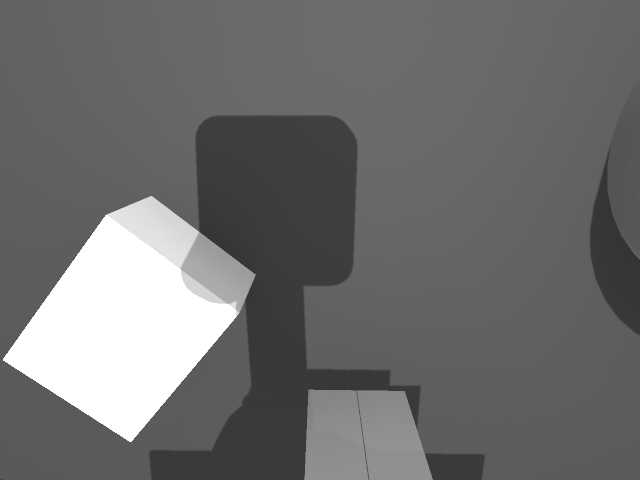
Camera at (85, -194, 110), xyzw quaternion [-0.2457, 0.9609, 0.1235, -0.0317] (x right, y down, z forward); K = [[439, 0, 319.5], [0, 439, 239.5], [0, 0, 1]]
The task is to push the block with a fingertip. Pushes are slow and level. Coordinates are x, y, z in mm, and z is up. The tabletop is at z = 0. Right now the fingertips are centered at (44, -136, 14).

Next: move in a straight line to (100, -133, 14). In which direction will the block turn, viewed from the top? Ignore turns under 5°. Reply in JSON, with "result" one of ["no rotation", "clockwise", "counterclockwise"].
{"result": "no rotation"}
